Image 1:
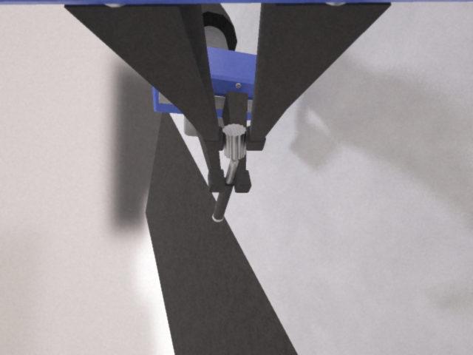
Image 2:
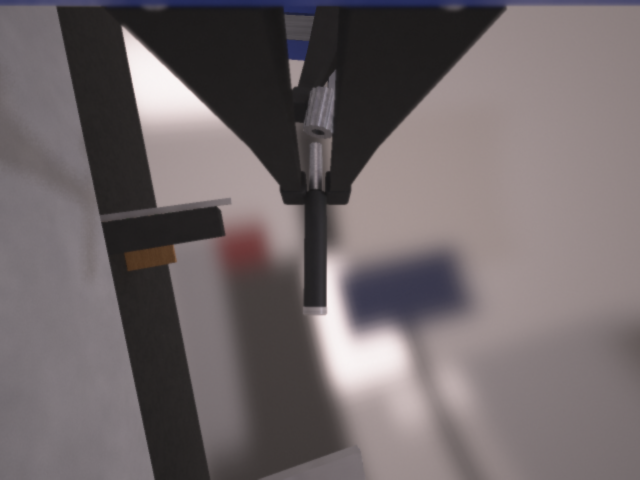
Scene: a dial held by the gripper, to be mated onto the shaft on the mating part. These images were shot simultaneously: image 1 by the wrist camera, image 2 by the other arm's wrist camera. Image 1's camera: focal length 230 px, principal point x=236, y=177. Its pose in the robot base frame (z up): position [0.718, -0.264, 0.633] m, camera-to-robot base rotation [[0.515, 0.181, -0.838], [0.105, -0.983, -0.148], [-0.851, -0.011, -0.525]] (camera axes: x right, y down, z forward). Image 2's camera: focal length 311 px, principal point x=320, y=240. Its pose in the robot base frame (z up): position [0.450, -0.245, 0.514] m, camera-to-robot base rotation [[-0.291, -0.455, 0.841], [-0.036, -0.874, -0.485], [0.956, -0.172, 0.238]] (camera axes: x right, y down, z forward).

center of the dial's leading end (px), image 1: x=234, y=153
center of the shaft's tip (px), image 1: x=234, y=159
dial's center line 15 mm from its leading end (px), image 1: x=234, y=133
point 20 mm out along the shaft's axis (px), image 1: x=241, y=136
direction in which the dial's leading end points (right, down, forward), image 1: [0.01, 0.73, 0.68]
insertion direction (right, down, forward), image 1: [-0.21, 0.64, 0.74]
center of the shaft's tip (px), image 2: x=315, y=144
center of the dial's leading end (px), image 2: x=318, y=132
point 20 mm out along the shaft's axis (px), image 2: x=315, y=103
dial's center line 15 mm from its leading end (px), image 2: x=324, y=100
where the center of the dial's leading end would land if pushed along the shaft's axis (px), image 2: x=318, y=143
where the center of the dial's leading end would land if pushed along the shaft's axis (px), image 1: x=233, y=159

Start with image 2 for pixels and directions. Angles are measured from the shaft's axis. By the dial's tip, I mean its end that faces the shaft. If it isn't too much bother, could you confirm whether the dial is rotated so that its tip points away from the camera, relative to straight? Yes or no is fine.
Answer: Yes

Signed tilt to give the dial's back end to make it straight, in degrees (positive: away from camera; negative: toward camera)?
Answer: +8°

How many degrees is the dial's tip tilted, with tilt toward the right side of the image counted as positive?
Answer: -11°

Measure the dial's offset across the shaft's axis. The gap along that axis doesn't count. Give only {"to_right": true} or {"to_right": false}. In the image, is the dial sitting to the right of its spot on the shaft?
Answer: {"to_right": true}

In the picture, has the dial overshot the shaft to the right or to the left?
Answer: It has overshot to the right.

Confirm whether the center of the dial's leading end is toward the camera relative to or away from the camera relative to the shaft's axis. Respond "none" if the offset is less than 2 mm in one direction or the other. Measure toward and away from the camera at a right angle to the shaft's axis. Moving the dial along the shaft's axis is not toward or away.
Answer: none

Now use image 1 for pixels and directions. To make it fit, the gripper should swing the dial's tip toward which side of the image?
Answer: Left

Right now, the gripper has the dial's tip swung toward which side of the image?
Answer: Right
